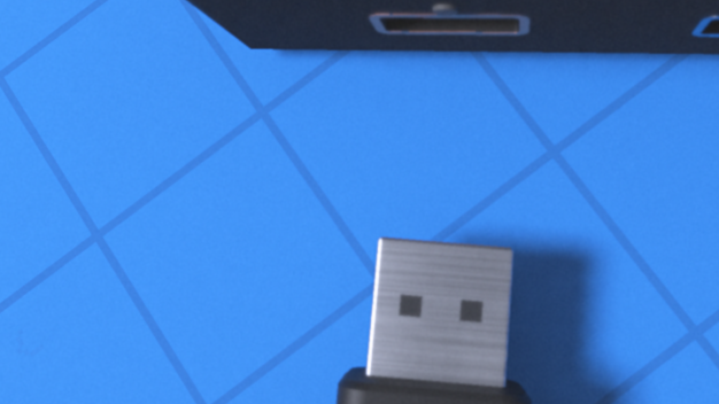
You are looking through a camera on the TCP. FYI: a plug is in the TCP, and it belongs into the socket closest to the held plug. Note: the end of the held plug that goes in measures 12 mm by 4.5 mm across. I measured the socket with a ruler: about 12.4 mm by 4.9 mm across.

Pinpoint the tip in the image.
(445, 242)

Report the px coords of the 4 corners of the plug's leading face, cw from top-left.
(378, 236), (514, 247), (509, 248), (381, 237)

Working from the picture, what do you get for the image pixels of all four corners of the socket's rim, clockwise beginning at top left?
(377, 16), (519, 17), (519, 32), (386, 31)

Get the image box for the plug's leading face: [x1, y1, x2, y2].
[378, 236, 514, 248]

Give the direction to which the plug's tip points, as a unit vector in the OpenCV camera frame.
[0.08, -0.98, 0.18]

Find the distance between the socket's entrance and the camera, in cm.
7.5 cm

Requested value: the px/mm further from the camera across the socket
3.0

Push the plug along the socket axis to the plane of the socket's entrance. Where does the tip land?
(452, 36)

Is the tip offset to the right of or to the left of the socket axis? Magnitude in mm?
0.2 mm right

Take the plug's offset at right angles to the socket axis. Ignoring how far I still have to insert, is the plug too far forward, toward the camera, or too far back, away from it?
It's too far back.

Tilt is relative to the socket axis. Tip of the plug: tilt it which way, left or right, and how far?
3° to the left

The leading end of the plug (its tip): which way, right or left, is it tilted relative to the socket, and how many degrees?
Right, 3°

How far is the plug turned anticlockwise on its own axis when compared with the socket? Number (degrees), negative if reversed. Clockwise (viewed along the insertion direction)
-6

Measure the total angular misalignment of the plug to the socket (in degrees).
3
